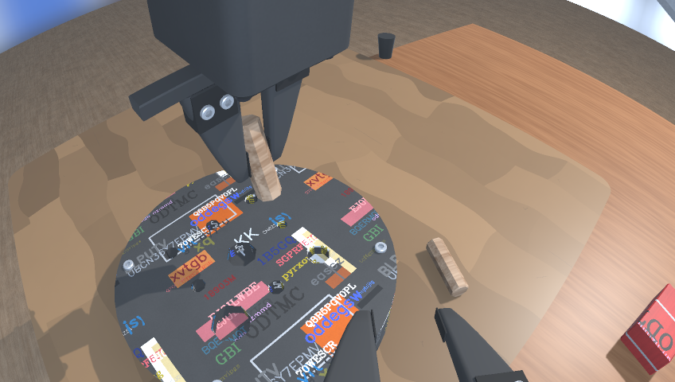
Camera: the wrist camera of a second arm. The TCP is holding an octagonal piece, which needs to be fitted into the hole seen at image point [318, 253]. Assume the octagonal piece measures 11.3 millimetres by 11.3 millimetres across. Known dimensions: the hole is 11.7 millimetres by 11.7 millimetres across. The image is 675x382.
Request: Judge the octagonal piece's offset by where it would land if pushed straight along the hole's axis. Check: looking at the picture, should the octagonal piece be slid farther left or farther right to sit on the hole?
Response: Farther right
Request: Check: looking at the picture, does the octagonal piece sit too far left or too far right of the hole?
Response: Too far left
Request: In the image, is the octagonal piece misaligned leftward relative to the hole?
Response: Yes
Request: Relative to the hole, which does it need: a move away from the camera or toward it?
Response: toward
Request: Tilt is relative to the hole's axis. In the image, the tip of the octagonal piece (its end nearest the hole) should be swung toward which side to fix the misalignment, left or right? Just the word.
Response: left
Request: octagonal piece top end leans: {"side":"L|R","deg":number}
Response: {"side":"L","deg":8}
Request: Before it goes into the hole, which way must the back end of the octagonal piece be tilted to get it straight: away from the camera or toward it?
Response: The back end must be tilted 7° toward the camera.
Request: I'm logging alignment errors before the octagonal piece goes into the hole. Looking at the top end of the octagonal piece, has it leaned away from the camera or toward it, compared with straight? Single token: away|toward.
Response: away
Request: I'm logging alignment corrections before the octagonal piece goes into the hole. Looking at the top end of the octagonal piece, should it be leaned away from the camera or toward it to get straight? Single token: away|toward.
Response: toward
